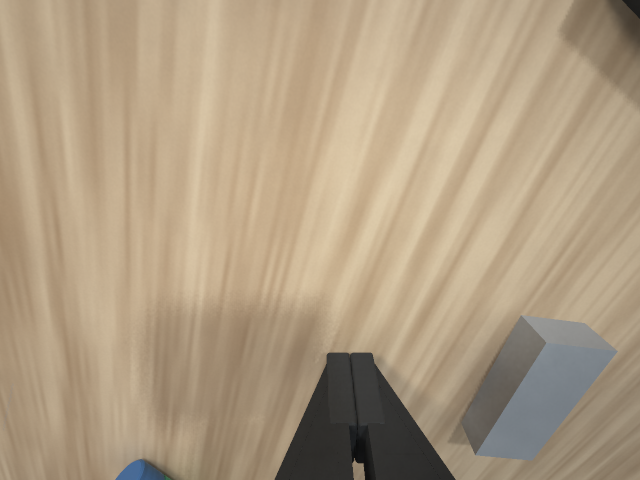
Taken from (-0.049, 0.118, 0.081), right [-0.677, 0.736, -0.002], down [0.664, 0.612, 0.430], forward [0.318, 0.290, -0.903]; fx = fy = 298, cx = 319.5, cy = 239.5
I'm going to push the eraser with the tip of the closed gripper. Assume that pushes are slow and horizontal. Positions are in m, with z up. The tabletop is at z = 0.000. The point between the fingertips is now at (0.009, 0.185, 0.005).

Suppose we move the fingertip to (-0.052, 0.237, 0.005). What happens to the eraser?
It slides, and turns clockwise by about 50° (seen from above).
